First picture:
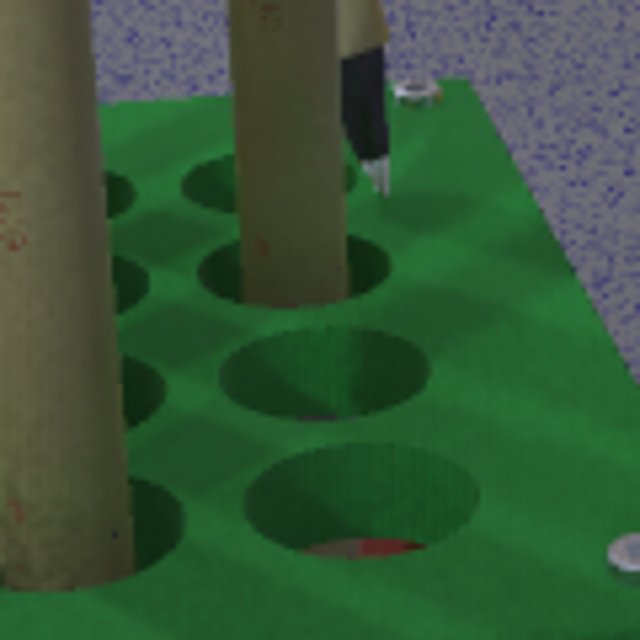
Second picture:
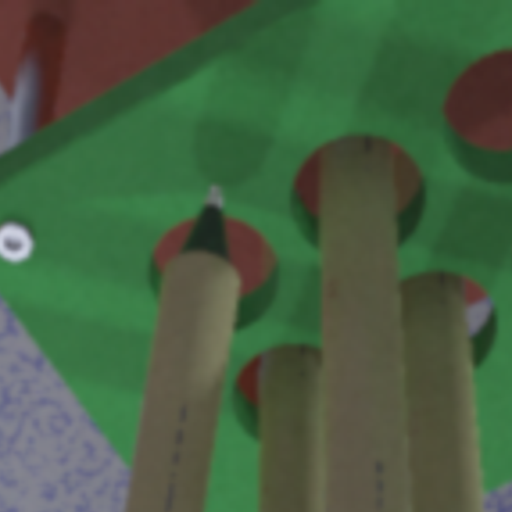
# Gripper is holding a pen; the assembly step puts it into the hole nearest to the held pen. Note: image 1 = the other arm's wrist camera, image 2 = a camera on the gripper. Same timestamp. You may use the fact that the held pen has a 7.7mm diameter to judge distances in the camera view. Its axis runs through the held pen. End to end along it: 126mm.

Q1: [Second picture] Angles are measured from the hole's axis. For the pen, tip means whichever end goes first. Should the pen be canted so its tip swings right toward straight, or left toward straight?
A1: Left
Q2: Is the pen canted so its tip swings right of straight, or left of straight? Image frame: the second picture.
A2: Right
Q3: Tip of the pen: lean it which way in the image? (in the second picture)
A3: Left
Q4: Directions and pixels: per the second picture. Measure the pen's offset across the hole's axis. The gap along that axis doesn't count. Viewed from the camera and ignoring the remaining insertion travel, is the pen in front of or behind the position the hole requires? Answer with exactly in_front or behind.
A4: in_front
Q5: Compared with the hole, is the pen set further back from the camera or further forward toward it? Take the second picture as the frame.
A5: Further forward
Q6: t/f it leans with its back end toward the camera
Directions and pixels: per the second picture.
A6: false
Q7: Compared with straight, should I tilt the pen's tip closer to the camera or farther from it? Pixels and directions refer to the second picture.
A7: Farther from the camera.
